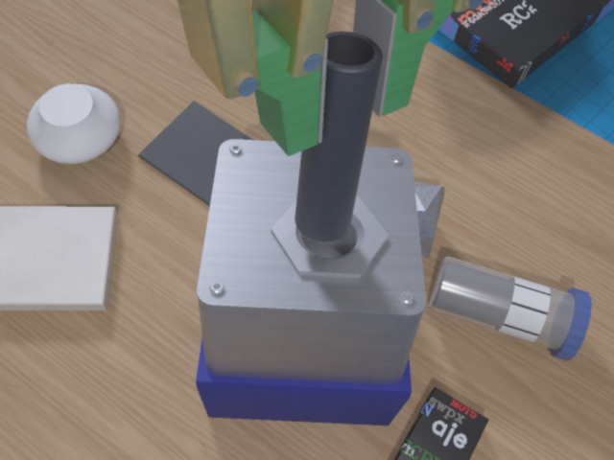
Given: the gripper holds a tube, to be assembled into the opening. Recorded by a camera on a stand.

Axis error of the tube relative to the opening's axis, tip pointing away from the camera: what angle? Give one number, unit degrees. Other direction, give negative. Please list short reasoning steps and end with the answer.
Tip at (322, 220)
50 mm back along its center line: (343, 76)
If it were straight, that would be at (337, 80)
The difference has a component of 5.2 px further from the camera
At about 2.64 px/mm, that's 5.2 / 2.64 = 2.0 mm
Its rear end leans asin(2.0 / 50) = 2° that way, so its tip points nearer to the camera
Answer: -2
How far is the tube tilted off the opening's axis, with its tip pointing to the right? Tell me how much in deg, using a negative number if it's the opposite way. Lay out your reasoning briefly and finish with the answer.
Tip at (322, 220)
50 mm back along its center line: (343, 76)
If it were straight, that would be at (337, 80)
The difference has a component of 5.3 px to the right
At about 4.26 px/mm, that's 5.3 / 4.26 = 1.2 mm
Its rear end leans asin(1.2 / 50) = 1° that way, so its tip points to the left
Answer: -1
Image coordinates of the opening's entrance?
(330, 231)
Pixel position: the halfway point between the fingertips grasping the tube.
(335, 113)
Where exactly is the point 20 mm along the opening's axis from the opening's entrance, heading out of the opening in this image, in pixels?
(335, 185)
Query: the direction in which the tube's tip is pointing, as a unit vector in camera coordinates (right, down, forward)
[-0.08, 0.67, 0.74]
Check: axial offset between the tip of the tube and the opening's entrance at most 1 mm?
No
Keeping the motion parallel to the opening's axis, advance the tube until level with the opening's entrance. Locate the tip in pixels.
(321, 235)
